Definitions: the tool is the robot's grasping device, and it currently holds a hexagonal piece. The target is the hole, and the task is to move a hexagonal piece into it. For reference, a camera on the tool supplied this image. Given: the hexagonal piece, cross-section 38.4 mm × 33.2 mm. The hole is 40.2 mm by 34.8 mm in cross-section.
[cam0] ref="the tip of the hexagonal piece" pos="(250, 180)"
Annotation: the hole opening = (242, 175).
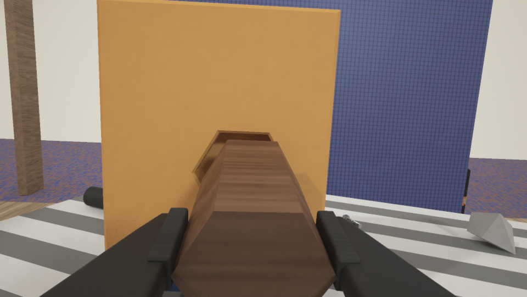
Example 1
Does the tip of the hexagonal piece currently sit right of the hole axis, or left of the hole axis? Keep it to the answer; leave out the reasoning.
Right
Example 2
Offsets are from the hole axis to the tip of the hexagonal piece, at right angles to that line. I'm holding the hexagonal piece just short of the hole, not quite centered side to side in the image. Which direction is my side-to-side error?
Rightward.
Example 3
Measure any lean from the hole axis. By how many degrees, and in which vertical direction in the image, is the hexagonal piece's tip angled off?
8° up
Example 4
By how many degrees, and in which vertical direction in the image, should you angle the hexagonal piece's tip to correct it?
8° down
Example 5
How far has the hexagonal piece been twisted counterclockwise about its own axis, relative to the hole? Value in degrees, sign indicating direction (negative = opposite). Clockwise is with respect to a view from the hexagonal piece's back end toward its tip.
0
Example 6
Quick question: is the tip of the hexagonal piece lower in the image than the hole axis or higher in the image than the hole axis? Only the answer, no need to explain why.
Lower
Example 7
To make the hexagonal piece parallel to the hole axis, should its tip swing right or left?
Right
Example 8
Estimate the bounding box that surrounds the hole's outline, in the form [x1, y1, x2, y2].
[196, 132, 287, 215]
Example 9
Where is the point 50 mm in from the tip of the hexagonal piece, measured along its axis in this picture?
(254, 257)
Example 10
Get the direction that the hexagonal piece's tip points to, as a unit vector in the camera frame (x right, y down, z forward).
[-0.06, -0.29, 0.96]
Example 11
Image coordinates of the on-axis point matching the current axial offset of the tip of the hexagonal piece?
(241, 179)
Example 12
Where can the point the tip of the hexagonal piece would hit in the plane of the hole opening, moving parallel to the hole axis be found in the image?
(251, 176)
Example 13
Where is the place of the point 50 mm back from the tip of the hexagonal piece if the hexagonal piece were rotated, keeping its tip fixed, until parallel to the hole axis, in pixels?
(246, 233)
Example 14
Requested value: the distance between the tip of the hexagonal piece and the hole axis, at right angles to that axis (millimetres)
3.9 mm
